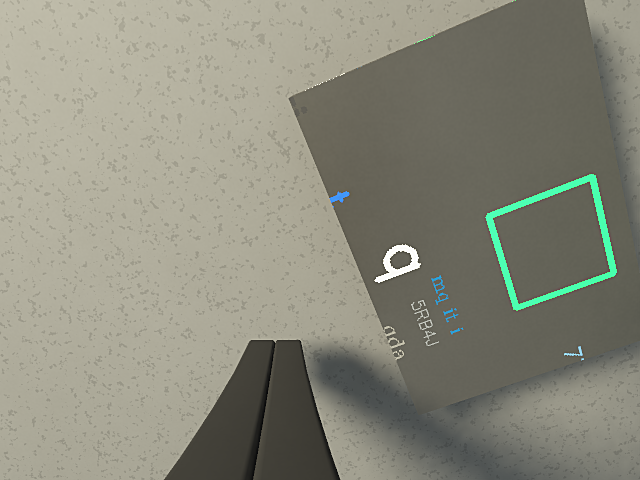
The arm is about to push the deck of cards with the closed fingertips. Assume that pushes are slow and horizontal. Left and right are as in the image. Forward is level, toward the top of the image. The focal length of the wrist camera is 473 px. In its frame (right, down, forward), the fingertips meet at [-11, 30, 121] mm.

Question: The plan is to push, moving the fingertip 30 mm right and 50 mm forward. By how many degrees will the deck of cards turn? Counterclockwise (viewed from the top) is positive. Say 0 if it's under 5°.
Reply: -30

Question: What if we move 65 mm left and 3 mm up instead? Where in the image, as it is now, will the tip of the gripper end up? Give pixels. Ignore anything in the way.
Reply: [14, 365]

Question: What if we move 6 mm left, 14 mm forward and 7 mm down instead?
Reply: [254, 298]

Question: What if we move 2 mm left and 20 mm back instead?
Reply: [270, 421]
